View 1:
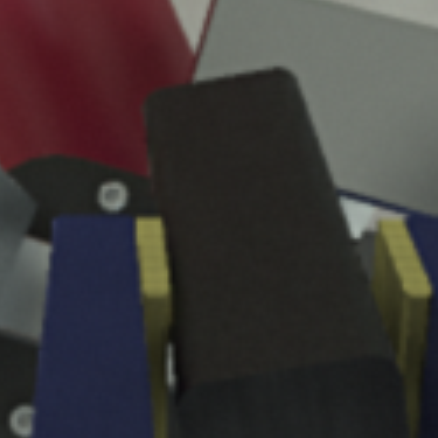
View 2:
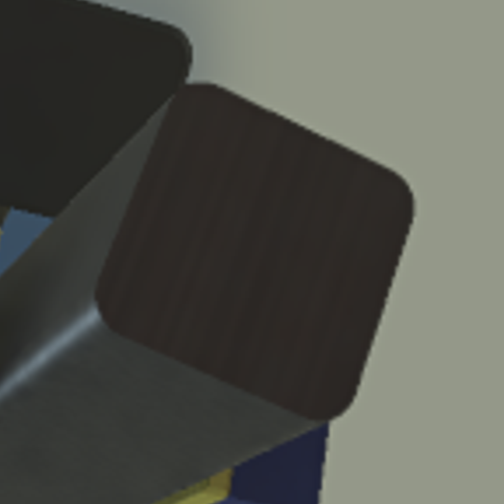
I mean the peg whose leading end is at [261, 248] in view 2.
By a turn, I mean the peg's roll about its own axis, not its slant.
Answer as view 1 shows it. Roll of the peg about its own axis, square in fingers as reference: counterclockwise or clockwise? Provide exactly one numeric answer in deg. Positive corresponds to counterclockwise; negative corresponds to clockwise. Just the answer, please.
11
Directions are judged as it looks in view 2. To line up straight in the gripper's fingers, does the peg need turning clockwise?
no
